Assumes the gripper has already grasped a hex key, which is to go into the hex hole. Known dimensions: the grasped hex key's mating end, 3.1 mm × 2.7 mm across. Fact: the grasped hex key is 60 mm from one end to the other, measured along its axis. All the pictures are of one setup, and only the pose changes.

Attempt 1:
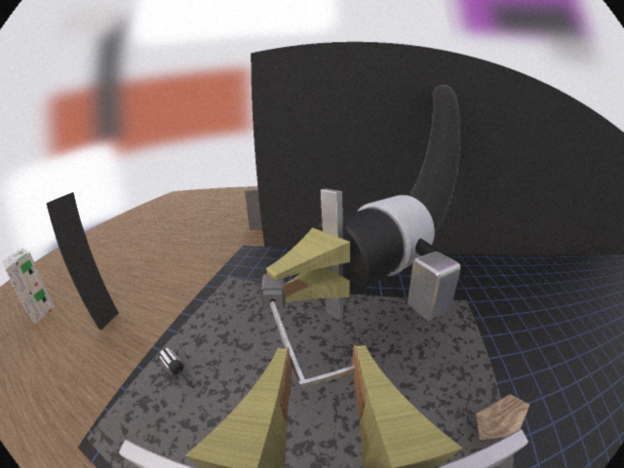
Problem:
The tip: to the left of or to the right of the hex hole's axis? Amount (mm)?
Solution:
left, 0.2 mm
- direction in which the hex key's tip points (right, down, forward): [-0.33, -0.26, 0.91]

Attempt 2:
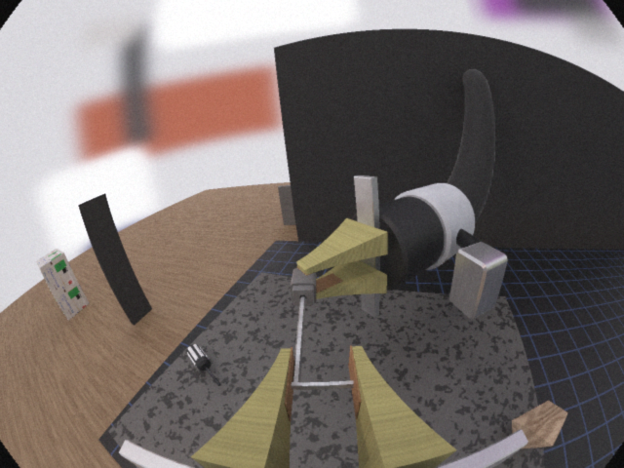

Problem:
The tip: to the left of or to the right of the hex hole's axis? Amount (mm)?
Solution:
0.0 mm
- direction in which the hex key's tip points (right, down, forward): [0.01, -0.32, 0.95]

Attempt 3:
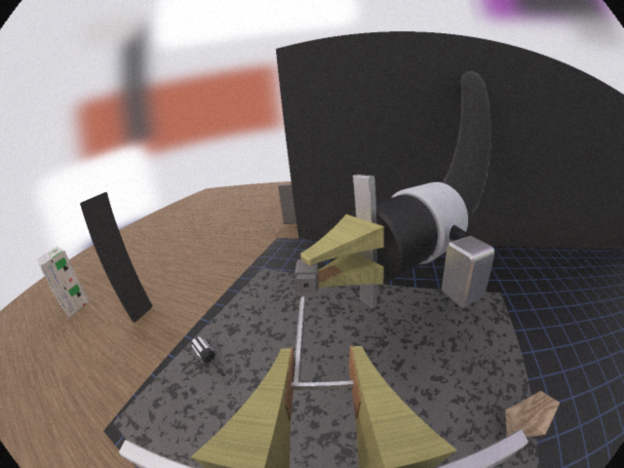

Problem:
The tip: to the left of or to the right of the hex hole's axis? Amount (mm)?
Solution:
left, 1.4 mm
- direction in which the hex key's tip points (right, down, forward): [0.01, -0.32, 0.95]

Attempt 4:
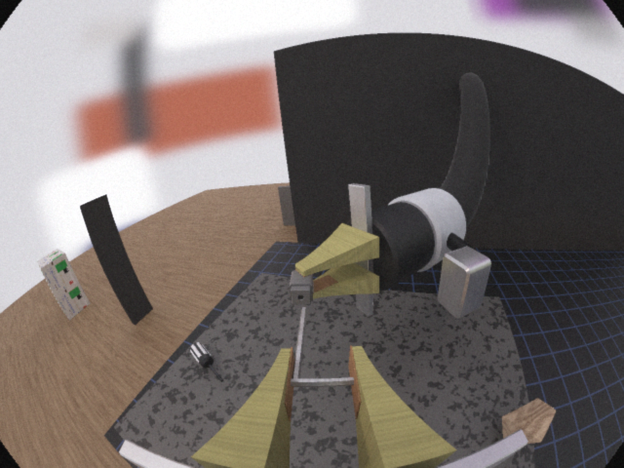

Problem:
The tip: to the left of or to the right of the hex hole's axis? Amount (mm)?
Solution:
right, 2.7 mm
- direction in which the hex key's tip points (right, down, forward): [0.02, -0.17, 0.99]
